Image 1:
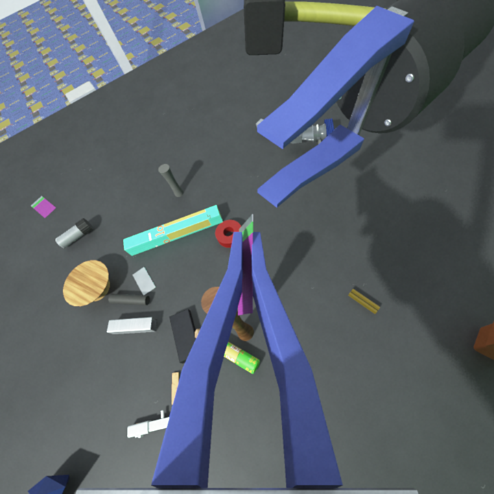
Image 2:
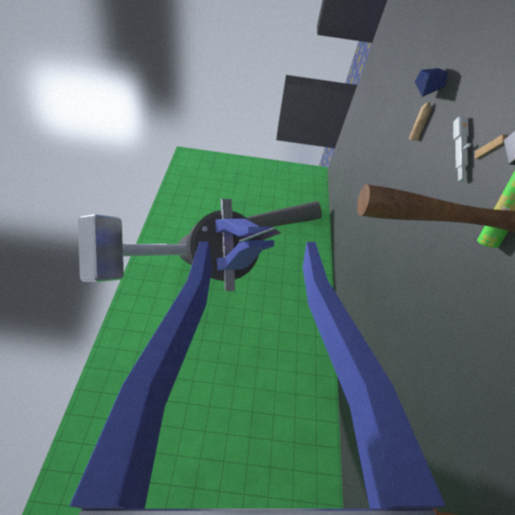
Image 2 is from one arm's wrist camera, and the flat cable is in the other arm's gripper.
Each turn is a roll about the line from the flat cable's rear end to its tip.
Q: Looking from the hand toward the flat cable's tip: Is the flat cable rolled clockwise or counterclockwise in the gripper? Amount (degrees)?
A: clockwise, 18°
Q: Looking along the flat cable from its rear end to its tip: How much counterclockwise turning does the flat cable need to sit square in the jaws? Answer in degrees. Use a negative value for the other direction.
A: 18
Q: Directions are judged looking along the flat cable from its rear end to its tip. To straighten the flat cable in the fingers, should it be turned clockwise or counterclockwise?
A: counterclockwise
